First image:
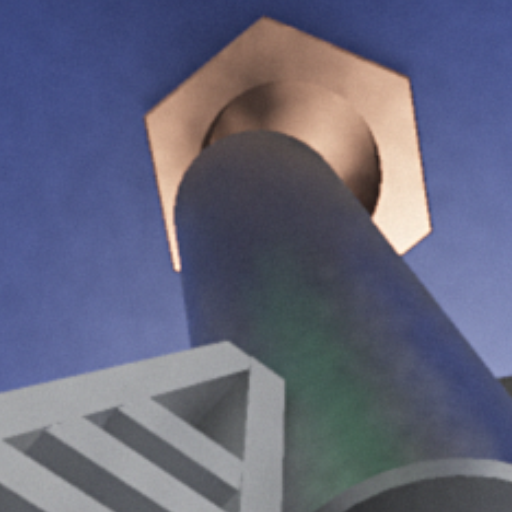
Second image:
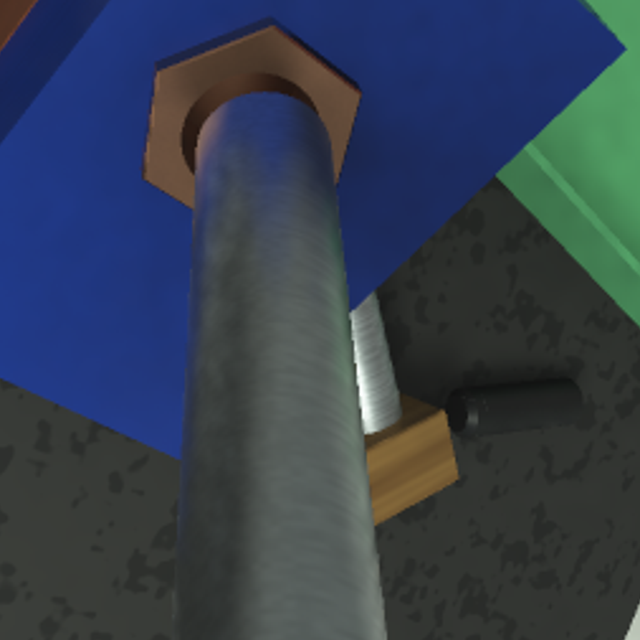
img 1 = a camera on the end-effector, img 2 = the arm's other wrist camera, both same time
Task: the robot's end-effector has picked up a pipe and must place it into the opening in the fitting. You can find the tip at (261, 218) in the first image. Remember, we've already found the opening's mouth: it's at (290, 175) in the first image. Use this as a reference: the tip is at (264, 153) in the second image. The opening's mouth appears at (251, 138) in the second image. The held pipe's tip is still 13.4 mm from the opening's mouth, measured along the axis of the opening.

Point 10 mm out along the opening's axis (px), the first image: (289, 182)
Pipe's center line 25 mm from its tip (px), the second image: (267, 250)
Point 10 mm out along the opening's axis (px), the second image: (260, 170)
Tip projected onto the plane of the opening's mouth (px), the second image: (251, 109)
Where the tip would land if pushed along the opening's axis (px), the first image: (264, 206)

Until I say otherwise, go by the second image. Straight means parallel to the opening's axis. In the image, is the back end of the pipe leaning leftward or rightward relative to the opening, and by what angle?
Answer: Leftward, 8°

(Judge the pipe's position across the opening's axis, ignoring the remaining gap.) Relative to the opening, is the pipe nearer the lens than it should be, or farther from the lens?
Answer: Nearer

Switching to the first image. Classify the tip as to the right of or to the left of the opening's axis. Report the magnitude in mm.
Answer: 3 mm left

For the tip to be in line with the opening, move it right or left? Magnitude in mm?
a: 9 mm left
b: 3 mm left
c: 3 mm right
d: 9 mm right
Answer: c
